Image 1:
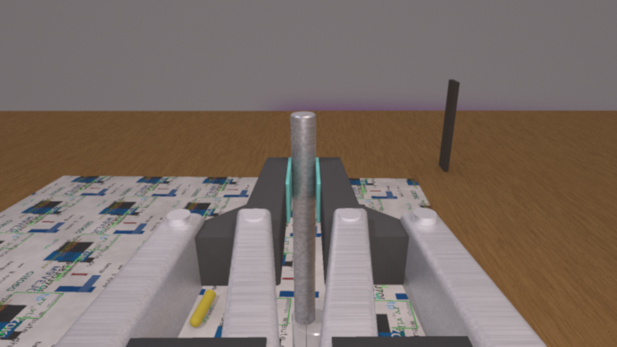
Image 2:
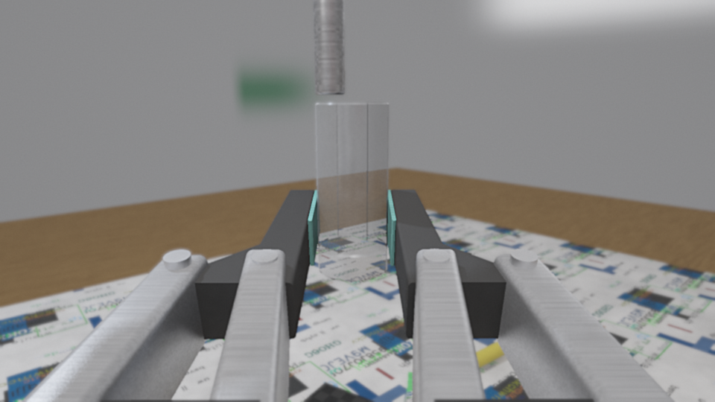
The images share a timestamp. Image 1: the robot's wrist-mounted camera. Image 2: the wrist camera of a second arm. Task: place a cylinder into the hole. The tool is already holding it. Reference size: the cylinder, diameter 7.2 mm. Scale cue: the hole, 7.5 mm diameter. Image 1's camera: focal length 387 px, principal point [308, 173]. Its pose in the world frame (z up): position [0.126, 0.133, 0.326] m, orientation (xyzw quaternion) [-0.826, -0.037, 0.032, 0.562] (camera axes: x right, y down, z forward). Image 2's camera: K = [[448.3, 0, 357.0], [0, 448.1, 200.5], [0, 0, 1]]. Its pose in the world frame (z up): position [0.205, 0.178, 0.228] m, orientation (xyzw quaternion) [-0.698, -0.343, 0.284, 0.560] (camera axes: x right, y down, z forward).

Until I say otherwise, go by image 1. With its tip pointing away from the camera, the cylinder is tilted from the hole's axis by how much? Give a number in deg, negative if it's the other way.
0

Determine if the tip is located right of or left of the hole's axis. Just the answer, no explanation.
left

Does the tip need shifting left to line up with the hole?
no

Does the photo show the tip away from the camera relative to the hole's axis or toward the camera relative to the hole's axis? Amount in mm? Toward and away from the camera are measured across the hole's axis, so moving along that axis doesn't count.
3.4 mm toward

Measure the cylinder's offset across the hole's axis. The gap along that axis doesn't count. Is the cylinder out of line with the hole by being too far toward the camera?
Yes

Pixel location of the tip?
[304, 318]

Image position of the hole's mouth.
[316, 315]

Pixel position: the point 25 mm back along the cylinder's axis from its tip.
[304, 257]

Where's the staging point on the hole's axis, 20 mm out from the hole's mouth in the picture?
[316, 268]

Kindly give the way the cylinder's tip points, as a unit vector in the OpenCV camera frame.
[0.00, 0.93, 0.36]

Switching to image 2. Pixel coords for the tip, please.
[330, 94]

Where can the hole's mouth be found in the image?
[352, 102]

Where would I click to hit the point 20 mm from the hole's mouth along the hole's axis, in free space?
[351, 12]

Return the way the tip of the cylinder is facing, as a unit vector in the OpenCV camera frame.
[0.00, 0.98, 0.21]

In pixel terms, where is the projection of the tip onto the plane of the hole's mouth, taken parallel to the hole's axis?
[330, 102]

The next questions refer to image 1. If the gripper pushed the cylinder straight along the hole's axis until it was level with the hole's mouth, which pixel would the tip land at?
[304, 322]
